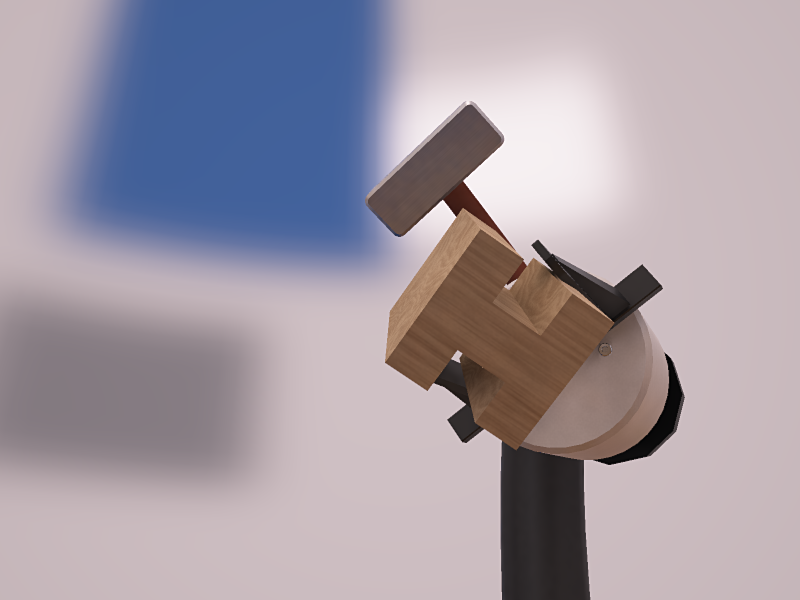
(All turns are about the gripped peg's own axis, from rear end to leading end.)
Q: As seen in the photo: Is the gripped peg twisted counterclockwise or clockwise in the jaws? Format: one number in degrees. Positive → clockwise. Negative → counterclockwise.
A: -13.9
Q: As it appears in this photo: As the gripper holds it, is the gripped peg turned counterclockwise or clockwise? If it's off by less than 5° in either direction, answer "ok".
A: Counterclockwise
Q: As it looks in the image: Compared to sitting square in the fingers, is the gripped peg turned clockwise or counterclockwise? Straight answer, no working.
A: Counterclockwise
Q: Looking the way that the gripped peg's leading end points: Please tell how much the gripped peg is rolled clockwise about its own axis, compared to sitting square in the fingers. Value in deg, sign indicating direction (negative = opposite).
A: +13.9
